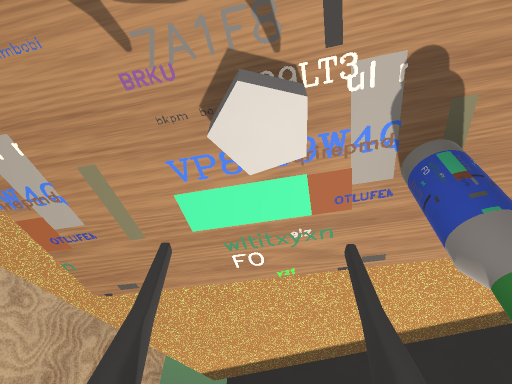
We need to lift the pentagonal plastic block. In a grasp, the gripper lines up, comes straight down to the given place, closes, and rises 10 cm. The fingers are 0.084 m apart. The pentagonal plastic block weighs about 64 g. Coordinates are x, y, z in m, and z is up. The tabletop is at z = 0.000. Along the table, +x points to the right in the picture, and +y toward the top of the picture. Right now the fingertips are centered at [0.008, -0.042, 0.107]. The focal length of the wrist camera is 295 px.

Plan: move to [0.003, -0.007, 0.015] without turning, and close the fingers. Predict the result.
It's held firmly, and lifts cleanly.
